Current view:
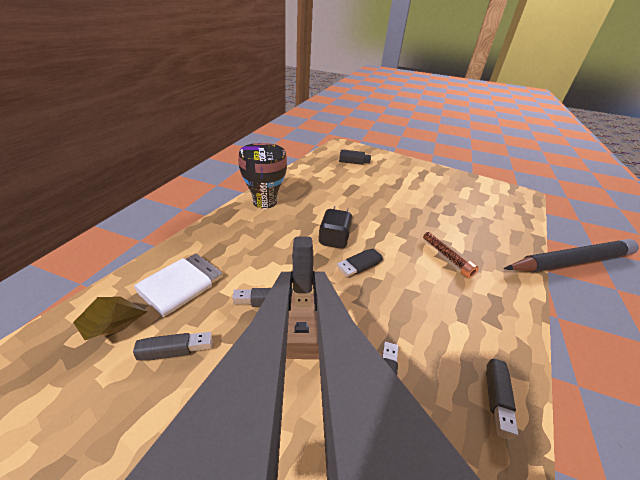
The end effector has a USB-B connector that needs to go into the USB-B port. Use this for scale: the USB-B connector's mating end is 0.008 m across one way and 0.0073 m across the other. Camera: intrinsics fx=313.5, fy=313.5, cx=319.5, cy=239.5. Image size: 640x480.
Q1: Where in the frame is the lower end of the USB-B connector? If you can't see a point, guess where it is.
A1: (302, 303)

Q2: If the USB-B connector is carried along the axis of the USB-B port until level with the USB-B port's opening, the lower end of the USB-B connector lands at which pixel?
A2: (301, 327)

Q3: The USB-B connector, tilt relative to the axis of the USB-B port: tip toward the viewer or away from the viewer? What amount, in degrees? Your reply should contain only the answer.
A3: 5° toward

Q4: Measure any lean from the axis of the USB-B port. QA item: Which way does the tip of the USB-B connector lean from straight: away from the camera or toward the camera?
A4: The tip leans 5° toward the camera.

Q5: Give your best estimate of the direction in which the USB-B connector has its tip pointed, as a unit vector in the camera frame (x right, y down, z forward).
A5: [-0.03, 0.83, 0.55]

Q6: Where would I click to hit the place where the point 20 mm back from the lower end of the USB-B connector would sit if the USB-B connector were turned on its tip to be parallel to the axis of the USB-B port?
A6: (304, 276)

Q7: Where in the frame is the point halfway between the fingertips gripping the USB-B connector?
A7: (302, 274)

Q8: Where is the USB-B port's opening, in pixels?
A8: (301, 327)

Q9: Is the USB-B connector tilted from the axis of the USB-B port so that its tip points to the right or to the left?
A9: Right

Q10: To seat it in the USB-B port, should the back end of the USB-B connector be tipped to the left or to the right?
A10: right
